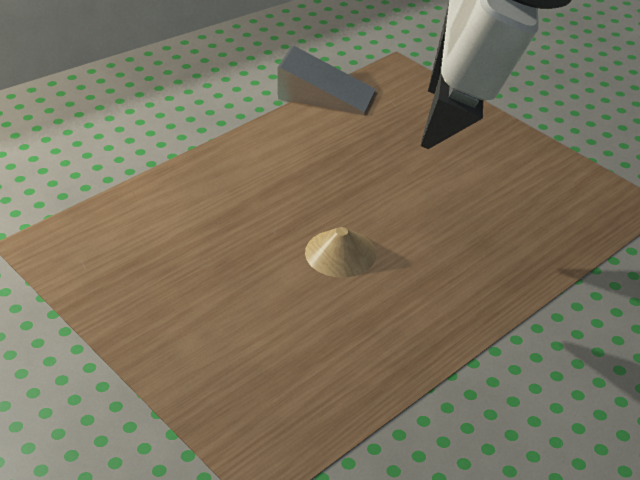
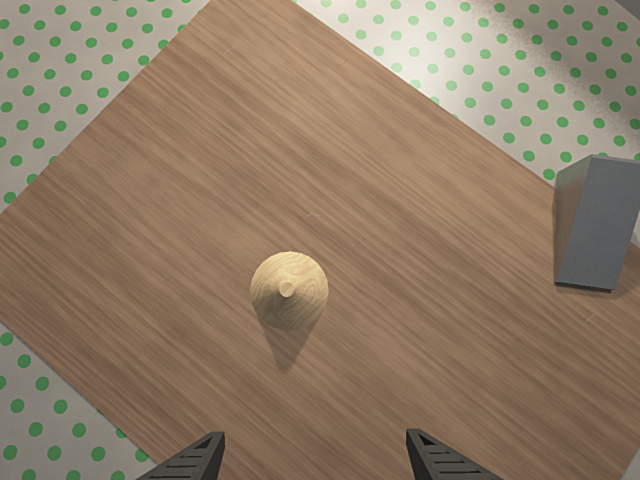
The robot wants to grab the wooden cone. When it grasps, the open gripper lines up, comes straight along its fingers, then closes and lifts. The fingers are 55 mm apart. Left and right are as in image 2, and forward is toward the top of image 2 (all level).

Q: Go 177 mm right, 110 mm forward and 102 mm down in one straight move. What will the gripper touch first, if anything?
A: The steel wedge
